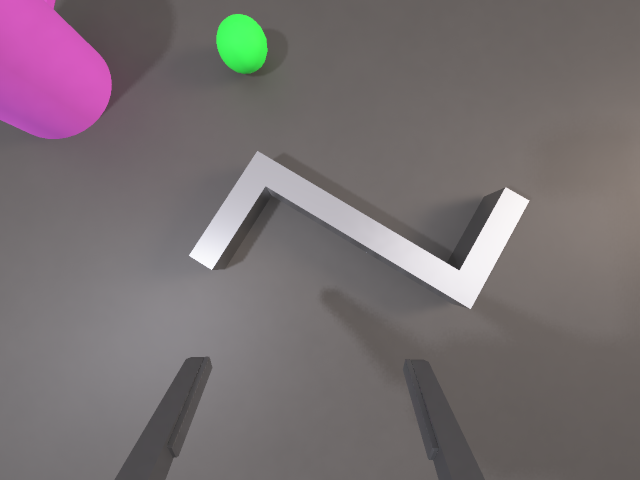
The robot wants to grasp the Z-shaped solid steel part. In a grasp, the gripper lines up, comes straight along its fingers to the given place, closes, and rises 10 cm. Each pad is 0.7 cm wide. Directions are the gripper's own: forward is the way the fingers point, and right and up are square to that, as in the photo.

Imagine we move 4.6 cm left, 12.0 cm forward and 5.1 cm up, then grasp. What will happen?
It slips out of the fingers as they lift.
